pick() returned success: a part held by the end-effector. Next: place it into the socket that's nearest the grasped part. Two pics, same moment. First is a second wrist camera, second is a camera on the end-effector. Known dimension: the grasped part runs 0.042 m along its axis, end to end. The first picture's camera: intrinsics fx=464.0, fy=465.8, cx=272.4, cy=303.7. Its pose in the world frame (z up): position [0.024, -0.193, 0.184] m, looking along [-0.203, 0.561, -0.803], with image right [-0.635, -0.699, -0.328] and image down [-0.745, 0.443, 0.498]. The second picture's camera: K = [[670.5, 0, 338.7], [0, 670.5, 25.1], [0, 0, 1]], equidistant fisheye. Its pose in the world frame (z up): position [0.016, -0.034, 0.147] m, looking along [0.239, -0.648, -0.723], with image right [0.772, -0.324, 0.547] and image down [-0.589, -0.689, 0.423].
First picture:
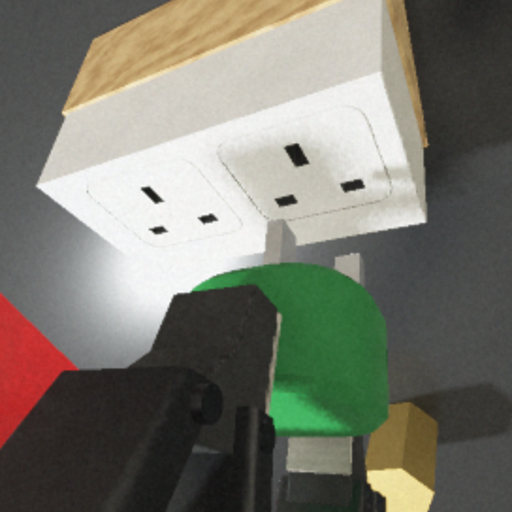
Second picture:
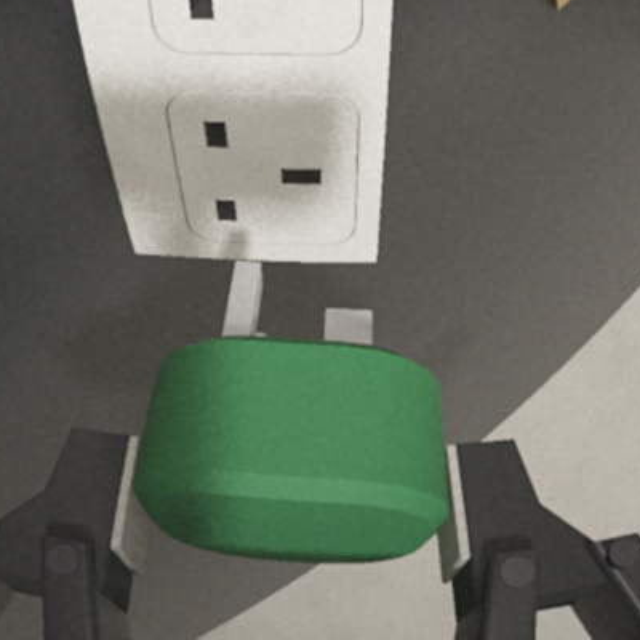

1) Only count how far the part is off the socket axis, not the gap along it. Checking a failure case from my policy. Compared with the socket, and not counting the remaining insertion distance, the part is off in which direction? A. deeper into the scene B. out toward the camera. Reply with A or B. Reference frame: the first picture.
B
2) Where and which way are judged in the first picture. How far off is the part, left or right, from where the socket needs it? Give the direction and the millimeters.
1 mm left
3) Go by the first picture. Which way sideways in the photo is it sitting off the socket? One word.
left
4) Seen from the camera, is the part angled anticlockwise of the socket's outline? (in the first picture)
No
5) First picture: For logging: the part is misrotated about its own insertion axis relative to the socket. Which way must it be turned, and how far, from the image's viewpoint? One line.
counterclockwise 2 degrees
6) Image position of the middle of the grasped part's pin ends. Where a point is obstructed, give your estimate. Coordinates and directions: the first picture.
(294, 245)
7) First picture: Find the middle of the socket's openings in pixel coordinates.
(306, 173)
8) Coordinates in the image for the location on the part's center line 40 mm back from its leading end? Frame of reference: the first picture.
(282, 409)
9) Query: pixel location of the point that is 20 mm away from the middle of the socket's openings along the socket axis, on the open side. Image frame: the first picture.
(301, 228)
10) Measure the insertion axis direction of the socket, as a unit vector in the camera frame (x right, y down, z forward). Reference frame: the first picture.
[0.11, -0.89, 0.45]
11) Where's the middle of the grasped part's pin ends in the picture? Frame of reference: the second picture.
(306, 311)
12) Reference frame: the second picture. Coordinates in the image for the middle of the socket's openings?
(265, 175)
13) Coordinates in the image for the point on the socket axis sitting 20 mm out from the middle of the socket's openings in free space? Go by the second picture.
(256, 247)
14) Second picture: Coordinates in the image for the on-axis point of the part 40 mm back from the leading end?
(289, 524)
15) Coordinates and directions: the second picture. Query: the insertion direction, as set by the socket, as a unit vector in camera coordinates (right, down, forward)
[0.00, -0.50, 0.87]
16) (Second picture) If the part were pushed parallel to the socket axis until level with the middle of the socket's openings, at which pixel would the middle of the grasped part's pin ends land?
(312, 188)
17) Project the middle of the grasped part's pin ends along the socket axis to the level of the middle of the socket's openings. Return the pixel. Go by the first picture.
(304, 146)
